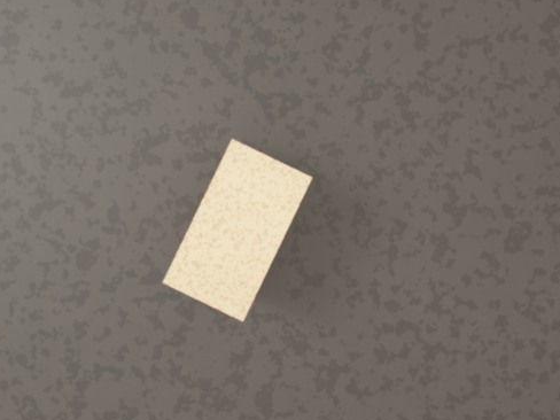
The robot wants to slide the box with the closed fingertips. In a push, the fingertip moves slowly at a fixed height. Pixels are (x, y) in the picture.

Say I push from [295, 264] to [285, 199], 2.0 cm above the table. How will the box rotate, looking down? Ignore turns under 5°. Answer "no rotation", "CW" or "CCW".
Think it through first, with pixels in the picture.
In the picture, it goes mostly up.
The center of mass is at [240, 225].
The push's line passes right of the center of mass.
Pushing up, right of the center of mass, turns it counterclockwise.
Answer: CCW
